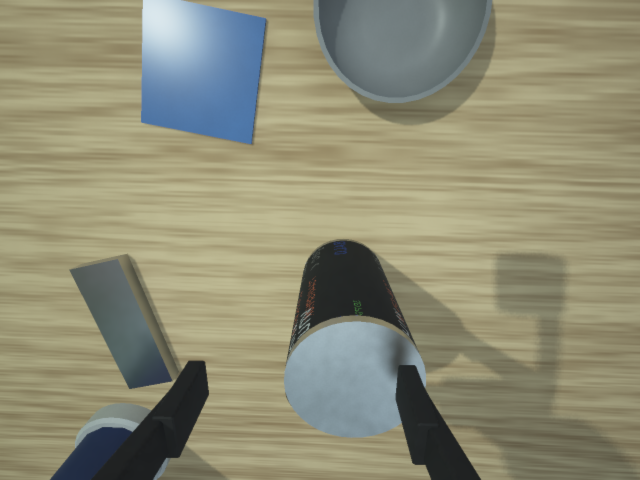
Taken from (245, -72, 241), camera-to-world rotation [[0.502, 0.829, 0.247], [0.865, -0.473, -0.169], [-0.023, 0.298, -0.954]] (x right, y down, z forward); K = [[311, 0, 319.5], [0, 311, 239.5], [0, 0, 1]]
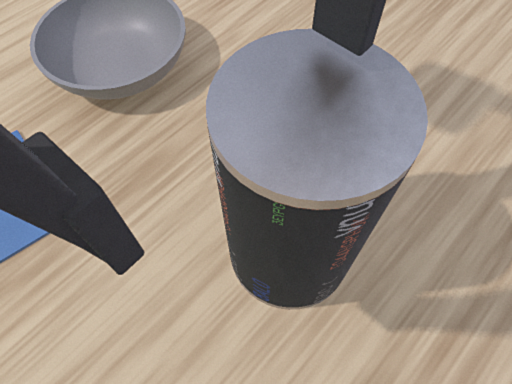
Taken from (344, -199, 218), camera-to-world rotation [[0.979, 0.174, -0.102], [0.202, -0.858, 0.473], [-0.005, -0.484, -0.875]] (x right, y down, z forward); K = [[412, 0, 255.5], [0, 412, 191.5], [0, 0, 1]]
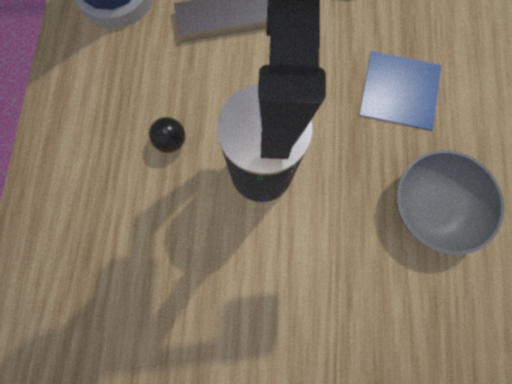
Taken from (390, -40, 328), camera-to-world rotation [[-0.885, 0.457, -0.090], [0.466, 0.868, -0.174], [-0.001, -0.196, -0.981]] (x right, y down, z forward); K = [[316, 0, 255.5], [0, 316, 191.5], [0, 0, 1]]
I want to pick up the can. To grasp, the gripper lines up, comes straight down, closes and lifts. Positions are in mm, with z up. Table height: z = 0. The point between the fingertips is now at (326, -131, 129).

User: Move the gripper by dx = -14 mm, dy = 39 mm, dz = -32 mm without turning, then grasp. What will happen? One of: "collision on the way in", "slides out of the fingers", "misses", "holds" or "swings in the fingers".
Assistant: slides out of the fingers

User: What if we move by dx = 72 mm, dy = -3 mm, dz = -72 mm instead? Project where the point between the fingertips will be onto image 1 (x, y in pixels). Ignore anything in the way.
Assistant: (356, 380)

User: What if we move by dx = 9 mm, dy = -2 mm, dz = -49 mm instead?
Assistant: (313, 332)

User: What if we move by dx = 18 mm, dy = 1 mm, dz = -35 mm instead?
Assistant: (324, 356)

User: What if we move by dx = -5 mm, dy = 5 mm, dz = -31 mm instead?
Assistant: (308, 326)

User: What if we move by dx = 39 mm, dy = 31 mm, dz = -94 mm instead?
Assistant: (374, 308)

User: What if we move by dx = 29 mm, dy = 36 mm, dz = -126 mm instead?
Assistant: (369, 277)

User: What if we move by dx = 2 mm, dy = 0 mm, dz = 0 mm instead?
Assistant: (304, 383)
